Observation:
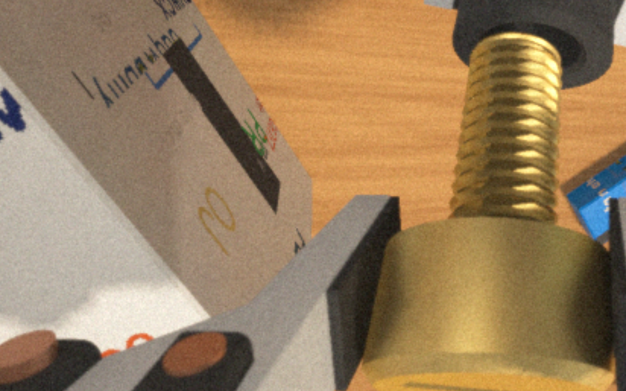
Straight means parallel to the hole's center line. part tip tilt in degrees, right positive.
-3
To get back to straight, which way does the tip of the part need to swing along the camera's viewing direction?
Toward the camera
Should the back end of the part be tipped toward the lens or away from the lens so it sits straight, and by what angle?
Away from the lens, 6°
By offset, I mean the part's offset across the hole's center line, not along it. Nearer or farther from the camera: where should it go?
nearer
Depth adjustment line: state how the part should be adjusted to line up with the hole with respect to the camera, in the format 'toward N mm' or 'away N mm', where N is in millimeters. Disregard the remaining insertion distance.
toward 0.8 mm
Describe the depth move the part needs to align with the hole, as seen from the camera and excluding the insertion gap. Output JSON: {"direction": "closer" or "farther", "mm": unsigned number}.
{"direction": "closer", "mm": 0.8}
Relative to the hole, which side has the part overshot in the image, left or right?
Left
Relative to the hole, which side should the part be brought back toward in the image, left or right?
Right
